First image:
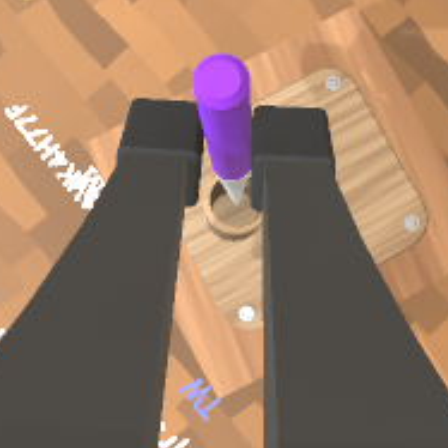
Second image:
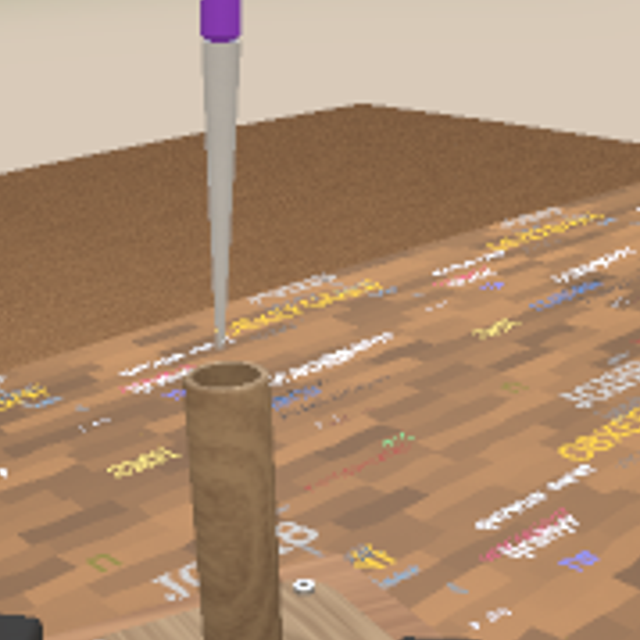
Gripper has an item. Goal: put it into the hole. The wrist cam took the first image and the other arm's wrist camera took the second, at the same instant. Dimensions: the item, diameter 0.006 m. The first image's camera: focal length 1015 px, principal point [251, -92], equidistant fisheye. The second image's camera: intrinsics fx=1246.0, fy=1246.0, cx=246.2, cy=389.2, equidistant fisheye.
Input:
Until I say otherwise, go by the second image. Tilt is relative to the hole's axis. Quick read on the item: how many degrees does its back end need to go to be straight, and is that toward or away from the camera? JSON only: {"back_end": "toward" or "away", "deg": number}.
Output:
{"back_end": "toward", "deg": 2}
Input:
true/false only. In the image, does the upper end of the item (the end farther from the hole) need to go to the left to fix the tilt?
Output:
true
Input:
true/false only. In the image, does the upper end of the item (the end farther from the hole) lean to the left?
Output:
false
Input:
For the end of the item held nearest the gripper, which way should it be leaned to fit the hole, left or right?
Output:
left
